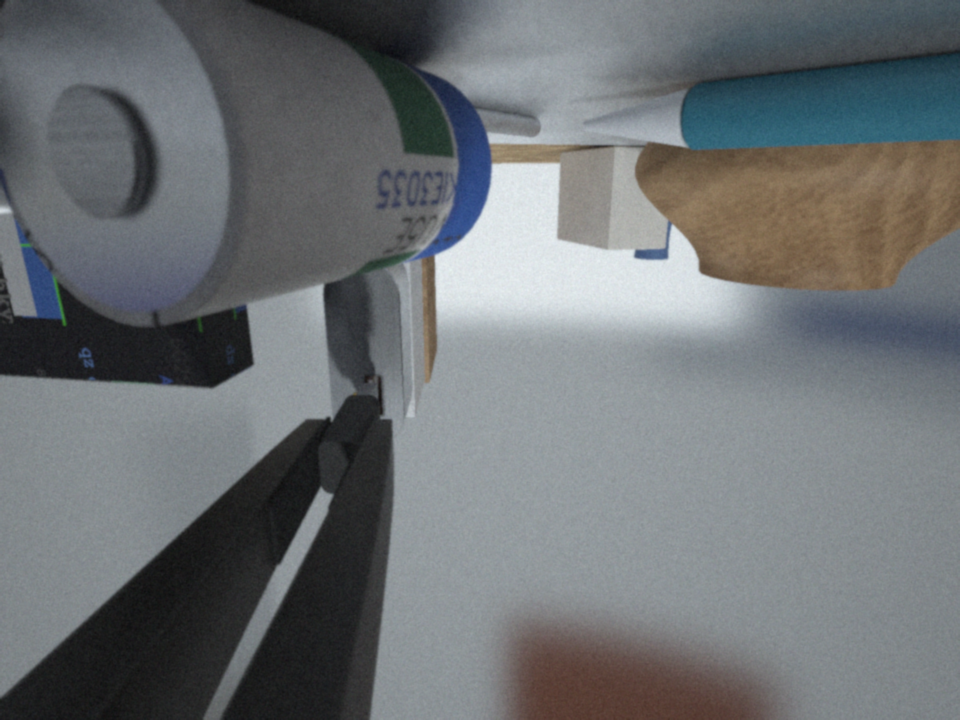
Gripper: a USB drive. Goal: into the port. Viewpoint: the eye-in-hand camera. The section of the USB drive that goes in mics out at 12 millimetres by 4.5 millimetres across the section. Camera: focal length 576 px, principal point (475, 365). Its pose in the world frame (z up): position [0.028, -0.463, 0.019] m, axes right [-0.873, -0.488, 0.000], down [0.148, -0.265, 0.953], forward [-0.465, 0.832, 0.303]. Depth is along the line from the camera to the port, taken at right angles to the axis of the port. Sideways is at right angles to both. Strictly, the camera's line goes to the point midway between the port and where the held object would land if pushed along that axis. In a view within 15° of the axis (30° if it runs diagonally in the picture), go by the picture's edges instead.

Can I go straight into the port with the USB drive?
Yes. It's lined up and straight, so push it straight in.
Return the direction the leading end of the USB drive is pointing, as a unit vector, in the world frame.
[-0.49, 0.87, 0.00]
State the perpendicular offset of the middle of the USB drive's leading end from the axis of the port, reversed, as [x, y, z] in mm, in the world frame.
[0.0, 0.0, -0.1]
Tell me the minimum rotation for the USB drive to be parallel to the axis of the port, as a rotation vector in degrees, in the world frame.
[0, 0, 0]
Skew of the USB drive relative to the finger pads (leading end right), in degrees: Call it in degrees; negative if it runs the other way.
0
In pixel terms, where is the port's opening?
(373, 395)
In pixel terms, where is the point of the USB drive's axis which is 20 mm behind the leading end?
(357, 430)
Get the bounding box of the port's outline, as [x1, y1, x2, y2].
[364, 376, 383, 415]
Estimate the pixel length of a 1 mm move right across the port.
3.4
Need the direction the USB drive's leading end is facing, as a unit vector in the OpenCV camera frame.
[0.00, -0.30, 0.95]
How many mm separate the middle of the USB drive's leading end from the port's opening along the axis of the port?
5.1 mm
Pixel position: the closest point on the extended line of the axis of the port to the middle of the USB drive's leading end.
(370, 401)
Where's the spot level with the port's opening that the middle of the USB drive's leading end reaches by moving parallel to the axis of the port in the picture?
(373, 395)
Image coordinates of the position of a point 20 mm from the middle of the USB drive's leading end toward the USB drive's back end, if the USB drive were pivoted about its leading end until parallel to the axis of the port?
(357, 430)
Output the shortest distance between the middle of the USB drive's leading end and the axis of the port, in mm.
0.1
